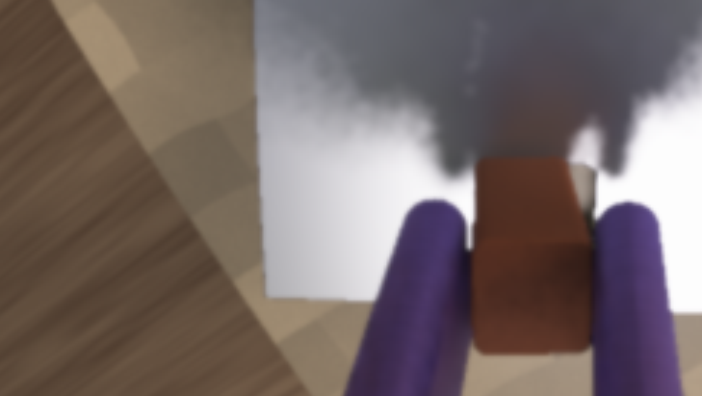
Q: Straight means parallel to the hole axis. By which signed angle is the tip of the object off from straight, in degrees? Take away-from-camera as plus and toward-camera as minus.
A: +4°
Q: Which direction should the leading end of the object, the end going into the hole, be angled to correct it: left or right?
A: right
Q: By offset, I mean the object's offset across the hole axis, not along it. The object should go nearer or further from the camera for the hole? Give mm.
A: Further, 1.6 mm.
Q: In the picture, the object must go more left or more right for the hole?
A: More right
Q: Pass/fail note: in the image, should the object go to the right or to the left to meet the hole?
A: To the right
